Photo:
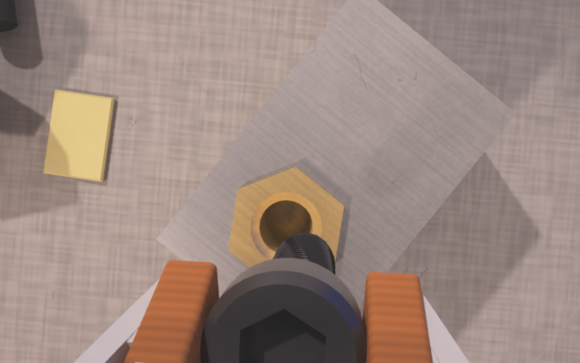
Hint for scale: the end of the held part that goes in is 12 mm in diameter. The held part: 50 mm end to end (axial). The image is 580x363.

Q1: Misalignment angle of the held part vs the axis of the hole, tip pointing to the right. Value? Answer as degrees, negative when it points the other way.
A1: 4
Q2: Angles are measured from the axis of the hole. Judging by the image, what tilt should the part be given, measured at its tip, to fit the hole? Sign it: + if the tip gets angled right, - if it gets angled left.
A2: -4°
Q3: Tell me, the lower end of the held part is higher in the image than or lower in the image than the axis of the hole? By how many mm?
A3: lower, 4.1 mm
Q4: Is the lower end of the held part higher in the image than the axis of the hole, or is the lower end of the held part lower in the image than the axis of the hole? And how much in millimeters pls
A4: lower, 4.1 mm
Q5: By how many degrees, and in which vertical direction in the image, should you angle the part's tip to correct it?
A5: 2° down
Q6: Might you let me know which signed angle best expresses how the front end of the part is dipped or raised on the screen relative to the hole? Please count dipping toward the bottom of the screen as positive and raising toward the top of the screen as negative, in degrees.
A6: -2°
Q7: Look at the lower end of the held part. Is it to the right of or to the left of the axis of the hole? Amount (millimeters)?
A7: right, 3.9 mm
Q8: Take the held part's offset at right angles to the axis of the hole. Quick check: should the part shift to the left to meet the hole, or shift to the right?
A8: It should shift to the left.
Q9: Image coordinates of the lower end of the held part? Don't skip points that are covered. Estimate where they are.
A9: (304, 262)
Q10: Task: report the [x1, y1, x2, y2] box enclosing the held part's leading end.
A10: [275, 232, 334, 291]
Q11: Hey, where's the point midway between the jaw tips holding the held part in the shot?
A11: (291, 308)
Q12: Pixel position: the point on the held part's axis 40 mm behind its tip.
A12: (288, 328)
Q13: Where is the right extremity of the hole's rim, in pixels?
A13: (313, 228)
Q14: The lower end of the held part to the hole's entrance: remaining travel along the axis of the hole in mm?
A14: Can't tell exactly from nearly end-on: probably 18 to 32 mm. A side view would help.
